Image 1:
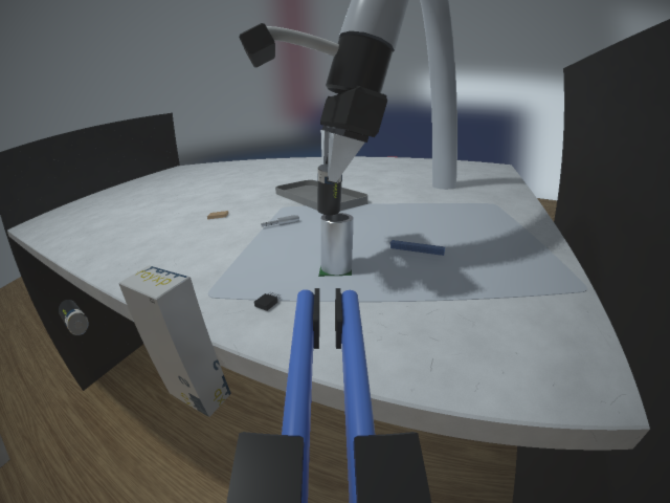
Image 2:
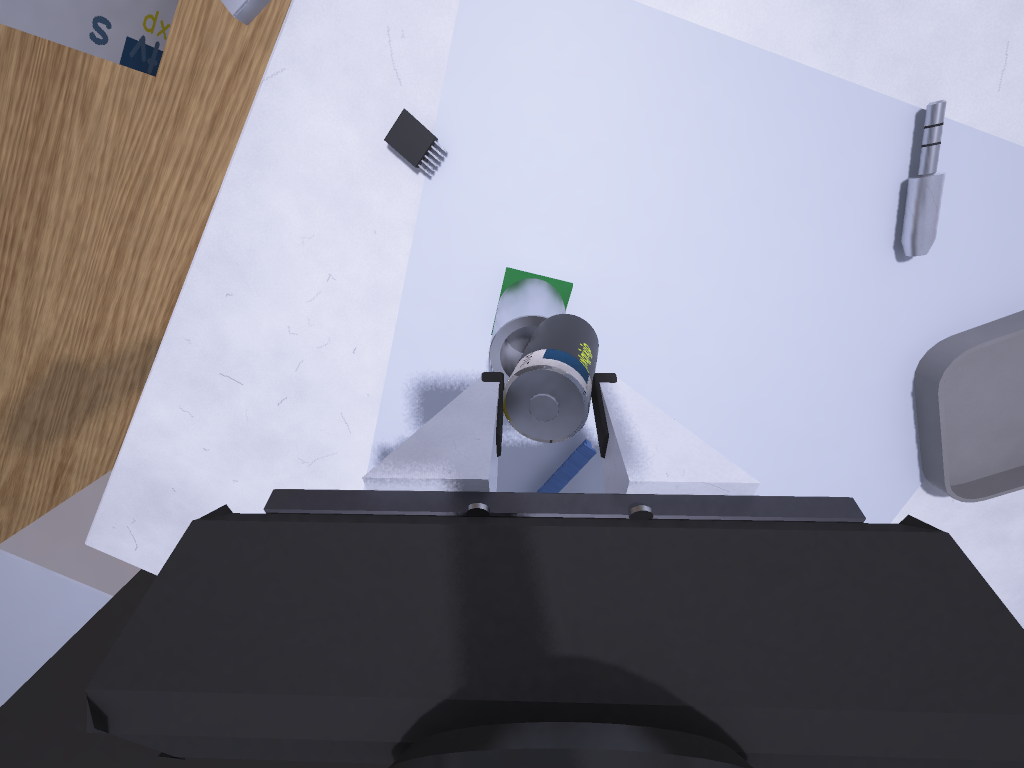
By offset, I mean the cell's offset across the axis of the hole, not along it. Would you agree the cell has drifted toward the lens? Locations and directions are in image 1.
No

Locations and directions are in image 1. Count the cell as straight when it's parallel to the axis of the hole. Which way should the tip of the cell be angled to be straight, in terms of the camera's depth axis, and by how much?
Toward the camera, 11°

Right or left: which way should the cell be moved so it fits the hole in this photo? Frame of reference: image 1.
right

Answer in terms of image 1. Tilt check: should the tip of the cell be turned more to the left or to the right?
right
